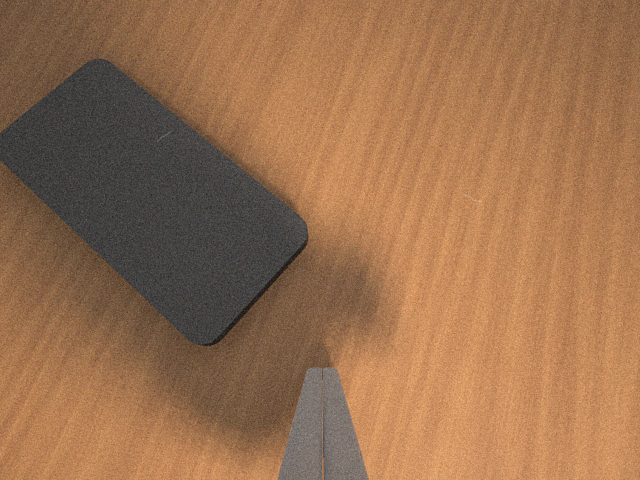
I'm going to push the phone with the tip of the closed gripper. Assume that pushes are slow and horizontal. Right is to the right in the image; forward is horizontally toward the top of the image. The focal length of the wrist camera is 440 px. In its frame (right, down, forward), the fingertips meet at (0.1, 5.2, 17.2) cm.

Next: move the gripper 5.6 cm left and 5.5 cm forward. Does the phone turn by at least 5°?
No.

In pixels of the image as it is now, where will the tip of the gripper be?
(191, 238)

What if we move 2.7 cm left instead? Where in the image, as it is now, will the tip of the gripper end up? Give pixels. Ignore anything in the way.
(253, 372)
